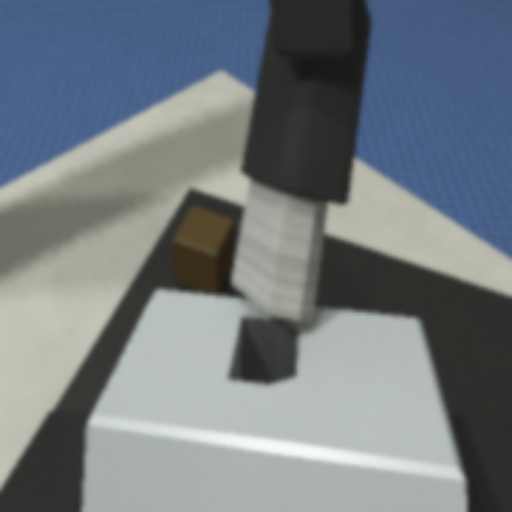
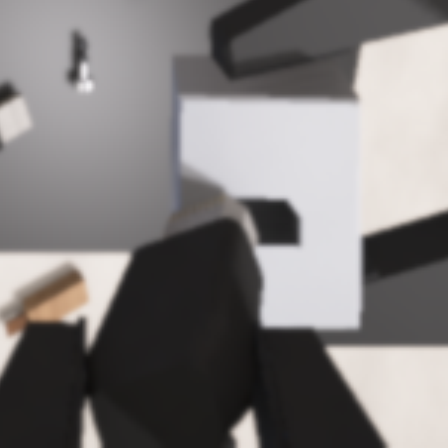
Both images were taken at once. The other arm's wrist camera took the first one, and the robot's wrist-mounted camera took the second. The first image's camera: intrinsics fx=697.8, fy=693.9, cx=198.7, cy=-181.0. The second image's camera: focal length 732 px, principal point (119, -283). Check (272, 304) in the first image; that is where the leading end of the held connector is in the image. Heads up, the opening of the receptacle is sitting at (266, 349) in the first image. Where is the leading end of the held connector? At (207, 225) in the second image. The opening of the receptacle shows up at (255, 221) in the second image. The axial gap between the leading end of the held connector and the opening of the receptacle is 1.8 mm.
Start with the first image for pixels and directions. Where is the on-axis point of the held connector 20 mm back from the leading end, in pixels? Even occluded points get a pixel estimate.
(296, 155)
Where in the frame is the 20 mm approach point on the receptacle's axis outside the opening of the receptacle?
(267, 186)
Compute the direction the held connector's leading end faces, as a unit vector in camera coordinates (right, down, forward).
[-0.23, 0.89, -0.39]
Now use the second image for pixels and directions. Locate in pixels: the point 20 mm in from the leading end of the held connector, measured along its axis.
(190, 287)
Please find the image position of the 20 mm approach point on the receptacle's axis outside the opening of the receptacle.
(278, 308)
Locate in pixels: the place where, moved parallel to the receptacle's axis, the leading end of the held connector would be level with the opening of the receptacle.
(206, 219)
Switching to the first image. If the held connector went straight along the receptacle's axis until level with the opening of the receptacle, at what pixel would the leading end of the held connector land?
(272, 317)
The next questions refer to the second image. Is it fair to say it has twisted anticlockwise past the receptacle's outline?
Yes
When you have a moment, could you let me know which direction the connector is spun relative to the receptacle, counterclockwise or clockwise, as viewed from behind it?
Counterclockwise
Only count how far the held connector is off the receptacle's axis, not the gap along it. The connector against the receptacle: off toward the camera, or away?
toward the camera
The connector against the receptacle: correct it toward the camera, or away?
away
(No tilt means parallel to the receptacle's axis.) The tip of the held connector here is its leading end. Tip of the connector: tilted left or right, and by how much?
Right by 11°
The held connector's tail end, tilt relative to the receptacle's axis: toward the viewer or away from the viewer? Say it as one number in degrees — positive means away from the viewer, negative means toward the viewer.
-12
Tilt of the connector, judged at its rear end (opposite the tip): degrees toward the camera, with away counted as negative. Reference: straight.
12°
